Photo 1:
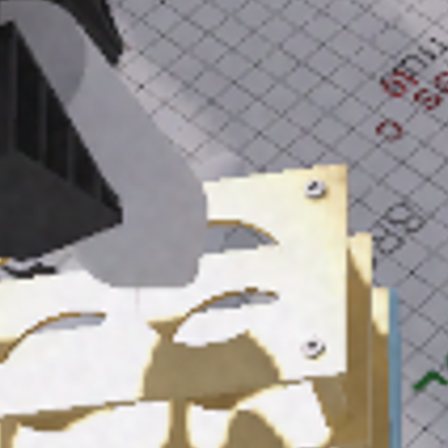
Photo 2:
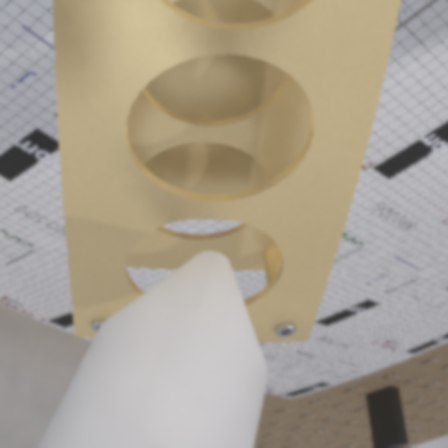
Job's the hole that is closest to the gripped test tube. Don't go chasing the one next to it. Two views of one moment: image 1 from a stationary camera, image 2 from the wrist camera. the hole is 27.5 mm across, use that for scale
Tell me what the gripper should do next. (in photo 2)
Swing the gripped test tube's back end 14 degrees to the right and 6 degrees further from the camera, pivoting on its tip. Shift the gripped test tube 1.3 mm to the left and 4.5 mm further from the camera. Then guide it straight in.
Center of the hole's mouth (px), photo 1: x=210, y=280
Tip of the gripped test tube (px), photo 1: x=182, y=272
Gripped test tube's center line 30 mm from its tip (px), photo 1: x=124, y=203
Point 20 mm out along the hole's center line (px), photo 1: x=182, y=209
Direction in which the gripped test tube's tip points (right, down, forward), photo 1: [0.25, 0.42, 0.87]
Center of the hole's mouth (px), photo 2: x=204, y=270
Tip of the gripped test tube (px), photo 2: x=212, y=263
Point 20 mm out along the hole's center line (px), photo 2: x=208, y=365
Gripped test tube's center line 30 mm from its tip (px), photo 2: x=164, y=405
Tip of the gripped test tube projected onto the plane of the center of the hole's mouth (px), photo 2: x=211, y=254
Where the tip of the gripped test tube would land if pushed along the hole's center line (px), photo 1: x=185, y=280
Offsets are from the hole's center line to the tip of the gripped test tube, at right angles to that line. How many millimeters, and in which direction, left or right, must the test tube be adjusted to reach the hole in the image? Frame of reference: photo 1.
4.1 mm, right
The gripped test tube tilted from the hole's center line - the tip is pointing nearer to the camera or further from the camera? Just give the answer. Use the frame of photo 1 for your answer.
Further
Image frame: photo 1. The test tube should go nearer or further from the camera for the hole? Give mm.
Nearer, 2.3 mm.
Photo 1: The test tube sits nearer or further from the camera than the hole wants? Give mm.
Further, 2.3 mm.
